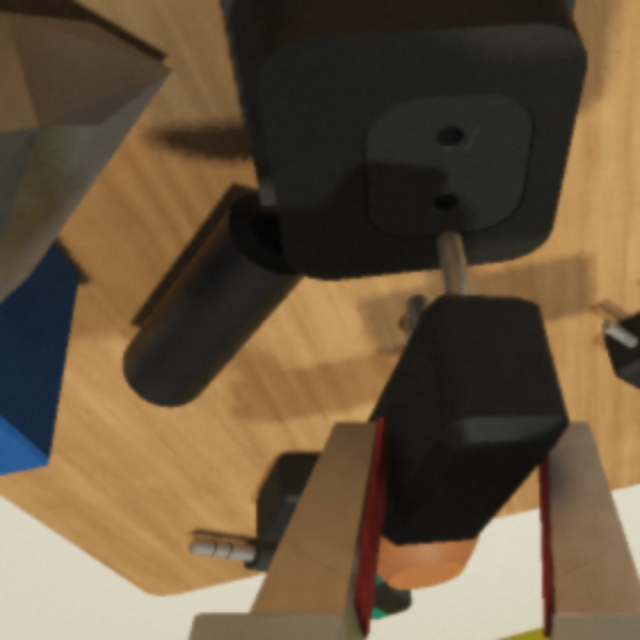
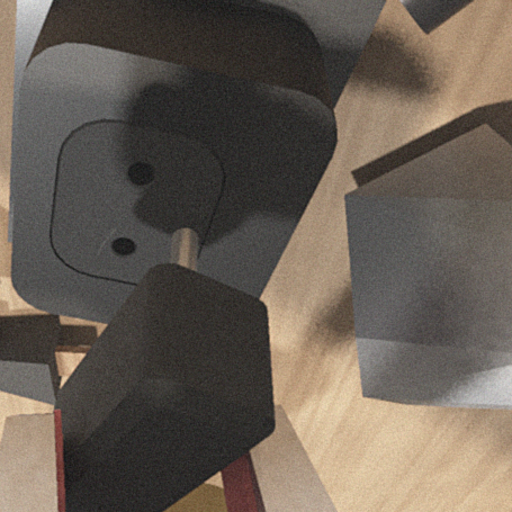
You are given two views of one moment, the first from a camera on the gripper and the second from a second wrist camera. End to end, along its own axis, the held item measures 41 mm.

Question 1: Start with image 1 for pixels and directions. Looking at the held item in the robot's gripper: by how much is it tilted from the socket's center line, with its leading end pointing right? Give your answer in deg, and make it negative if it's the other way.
0

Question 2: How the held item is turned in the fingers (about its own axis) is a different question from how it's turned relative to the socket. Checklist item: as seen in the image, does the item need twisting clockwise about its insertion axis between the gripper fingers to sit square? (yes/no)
No

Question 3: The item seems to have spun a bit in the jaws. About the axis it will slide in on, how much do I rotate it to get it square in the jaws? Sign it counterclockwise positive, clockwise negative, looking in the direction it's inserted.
21°

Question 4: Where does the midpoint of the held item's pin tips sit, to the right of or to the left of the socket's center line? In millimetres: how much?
left, 6.4 mm

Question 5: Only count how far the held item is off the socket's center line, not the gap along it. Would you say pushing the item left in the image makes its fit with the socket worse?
Yes

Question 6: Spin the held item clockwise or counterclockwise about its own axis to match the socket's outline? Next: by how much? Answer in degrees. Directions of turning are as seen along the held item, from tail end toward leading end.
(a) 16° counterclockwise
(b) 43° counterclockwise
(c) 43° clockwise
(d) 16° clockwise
a

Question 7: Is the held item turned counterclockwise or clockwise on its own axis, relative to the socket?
clockwise

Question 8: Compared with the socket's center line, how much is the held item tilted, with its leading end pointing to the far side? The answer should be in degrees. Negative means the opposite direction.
0

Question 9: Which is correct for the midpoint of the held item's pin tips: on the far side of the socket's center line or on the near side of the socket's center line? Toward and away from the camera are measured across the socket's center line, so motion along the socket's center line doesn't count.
far side

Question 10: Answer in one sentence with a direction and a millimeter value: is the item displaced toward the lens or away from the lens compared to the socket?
It is displaced 3.3 mm away from the lens.
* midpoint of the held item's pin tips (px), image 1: [431, 270]
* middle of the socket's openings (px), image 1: [448, 172]
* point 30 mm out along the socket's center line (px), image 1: [475, 303]
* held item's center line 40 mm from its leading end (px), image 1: [469, 488]
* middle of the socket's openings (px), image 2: [131, 213]
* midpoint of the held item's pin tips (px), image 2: [158, 271]
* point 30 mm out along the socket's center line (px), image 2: [116, 325]
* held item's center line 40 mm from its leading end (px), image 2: [140, 473]
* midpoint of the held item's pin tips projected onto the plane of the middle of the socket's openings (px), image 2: [164, 203]
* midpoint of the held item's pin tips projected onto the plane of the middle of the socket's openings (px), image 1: [418, 189]
